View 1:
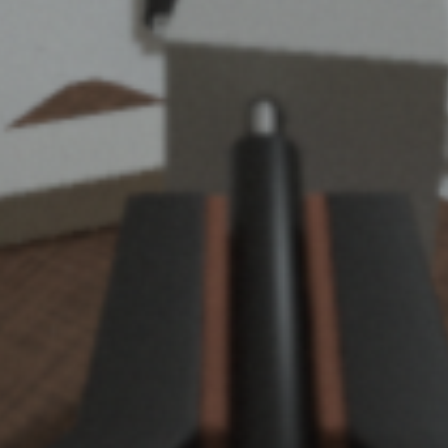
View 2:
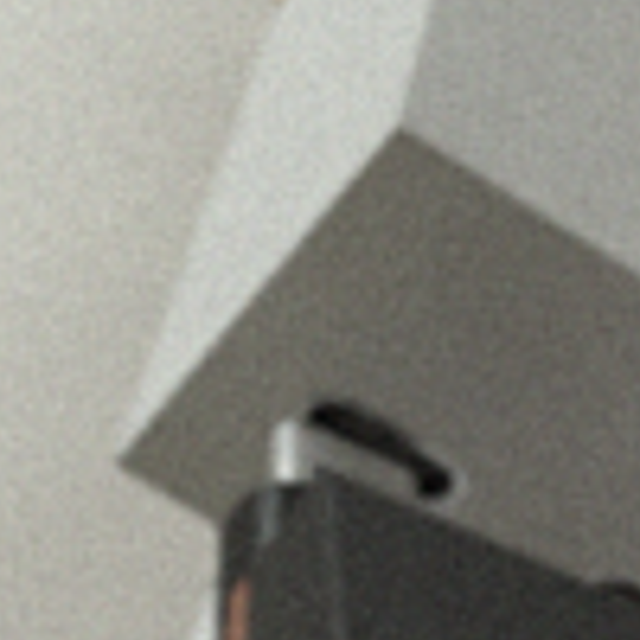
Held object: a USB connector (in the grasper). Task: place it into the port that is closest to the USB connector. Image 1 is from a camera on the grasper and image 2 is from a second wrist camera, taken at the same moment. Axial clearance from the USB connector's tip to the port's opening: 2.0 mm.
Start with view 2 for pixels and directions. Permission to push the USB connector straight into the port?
Not yet. Tilt the USB connector's rear end 10° left and 3° away from the camera, pivoting on its tip. Twist it 3° clockwise, as seen from its rear end. Shift the USB connector 2 mm right and 1 mm away from the camera. Then guide it straight in.

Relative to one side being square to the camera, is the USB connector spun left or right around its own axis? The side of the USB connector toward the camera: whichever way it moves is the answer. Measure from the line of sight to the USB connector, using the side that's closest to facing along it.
right
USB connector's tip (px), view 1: [263, 132]
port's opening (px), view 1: [265, 137]
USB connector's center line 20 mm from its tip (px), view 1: [268, 281]
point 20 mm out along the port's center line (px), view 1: [245, 258]
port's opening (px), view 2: [379, 451]
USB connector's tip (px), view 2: [342, 458]
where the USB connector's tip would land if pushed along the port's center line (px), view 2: [348, 433]
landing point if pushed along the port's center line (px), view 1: [265, 121]

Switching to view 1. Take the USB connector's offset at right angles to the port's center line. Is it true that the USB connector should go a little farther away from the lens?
Yes

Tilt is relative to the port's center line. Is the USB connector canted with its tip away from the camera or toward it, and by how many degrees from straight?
Tip toward the camera, 8°

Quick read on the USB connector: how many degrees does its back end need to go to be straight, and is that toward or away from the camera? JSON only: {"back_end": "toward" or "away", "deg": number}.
{"back_end": "toward", "deg": 8}
